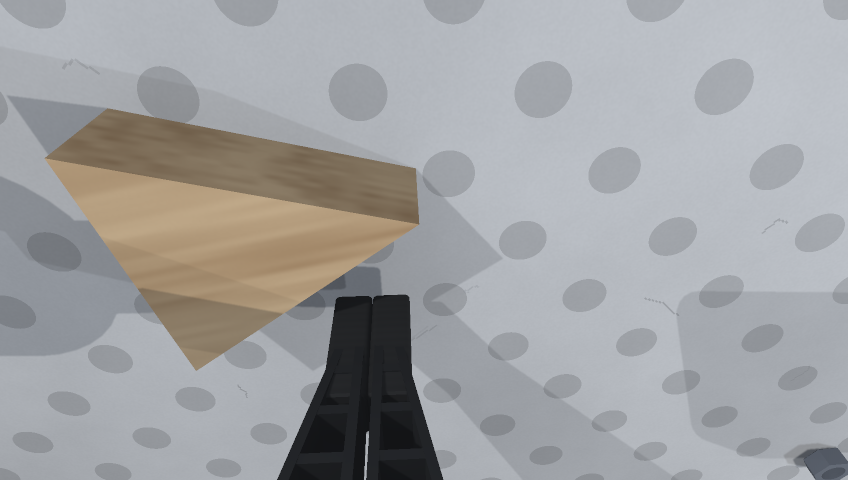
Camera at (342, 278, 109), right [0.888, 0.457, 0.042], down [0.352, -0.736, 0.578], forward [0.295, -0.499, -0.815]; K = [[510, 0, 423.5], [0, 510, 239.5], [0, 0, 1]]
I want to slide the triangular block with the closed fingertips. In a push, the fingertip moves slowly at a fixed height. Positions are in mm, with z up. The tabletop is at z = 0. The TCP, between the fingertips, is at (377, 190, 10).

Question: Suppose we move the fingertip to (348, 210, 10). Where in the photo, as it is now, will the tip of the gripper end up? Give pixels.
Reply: (295, 218)

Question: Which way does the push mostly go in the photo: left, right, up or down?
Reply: up

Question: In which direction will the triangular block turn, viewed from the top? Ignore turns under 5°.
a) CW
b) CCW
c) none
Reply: b

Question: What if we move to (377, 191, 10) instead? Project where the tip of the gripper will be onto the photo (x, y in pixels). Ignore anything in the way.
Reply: (375, 311)

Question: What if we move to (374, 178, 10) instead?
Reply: (345, 342)
